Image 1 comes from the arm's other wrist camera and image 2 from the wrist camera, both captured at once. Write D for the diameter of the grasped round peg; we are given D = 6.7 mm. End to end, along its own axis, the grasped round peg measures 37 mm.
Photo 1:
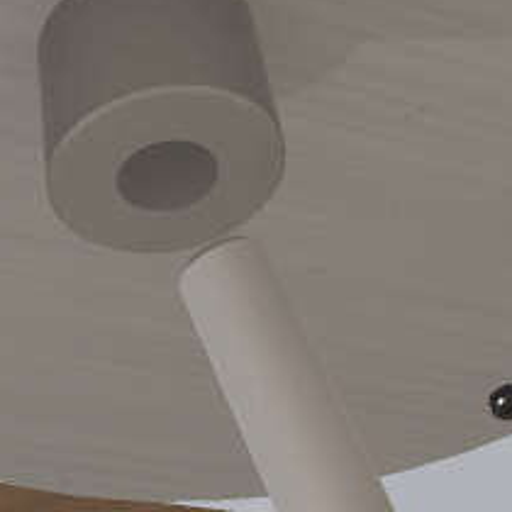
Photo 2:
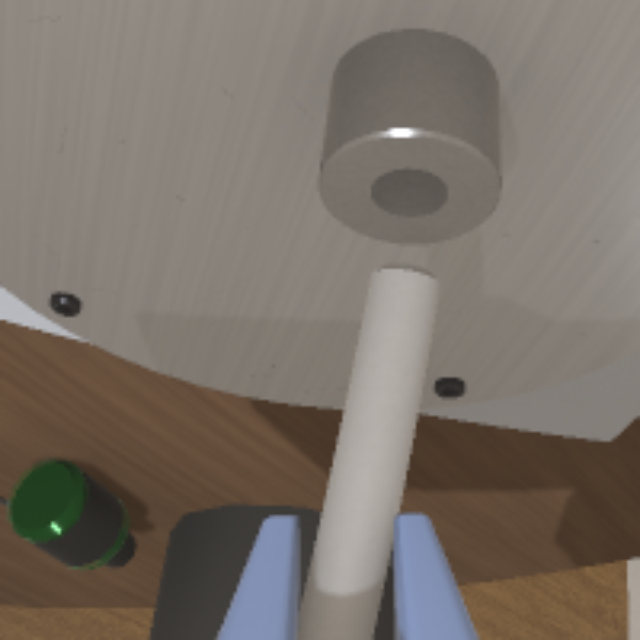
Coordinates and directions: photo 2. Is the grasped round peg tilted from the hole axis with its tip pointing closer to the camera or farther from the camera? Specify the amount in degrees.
16° closer

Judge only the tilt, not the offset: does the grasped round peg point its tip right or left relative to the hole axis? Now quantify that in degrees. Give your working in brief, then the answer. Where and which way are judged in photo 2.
Tip at [407, 272]
30 mm back along its center line: [345, 582]
If it were straight, that would be at [384, 571]
The difference has a component of 39.1 px left
At about 11.96 px/mm, that's 39.1 / 11.96 = 3.3 mm
Its tail end leans asin(3.3 / 30) = 6° that way, so its tip points right
Answer: 6° right

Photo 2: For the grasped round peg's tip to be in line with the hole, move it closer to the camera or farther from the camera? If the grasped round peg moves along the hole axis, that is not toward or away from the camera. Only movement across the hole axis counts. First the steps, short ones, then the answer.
Photo 2: tip at [407, 272], hole at [409, 193]
Photo 1: tip at [218, 257], hole at [168, 176]
Let g be the gap along the axis, d the offset away from photo 2's camera, and s the offset to the right in photo 2
s ≈ 0.3 mm
In photo 2 it looks 7.6 mm out along the axis: 0.78 g + 0.62 d = 7.6
In photo 1 it looks 2.6 mm across the axis (right is positive): 0.96 d + 0.29 s = 2.6
Solving: g = 7.7 mm, d = 2.6 mm
Answer: Closer

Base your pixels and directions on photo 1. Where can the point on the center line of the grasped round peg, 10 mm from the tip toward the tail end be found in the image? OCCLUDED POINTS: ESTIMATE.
[277, 385]

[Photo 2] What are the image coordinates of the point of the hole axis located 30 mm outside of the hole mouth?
[389, 475]

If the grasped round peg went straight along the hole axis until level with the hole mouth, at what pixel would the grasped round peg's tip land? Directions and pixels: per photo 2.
[411, 209]

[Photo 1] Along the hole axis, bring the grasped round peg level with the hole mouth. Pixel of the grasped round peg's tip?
[203, 174]

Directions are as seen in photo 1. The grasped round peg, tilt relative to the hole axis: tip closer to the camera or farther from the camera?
Closer

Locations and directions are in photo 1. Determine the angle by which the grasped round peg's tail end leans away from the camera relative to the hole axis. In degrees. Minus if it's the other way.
11
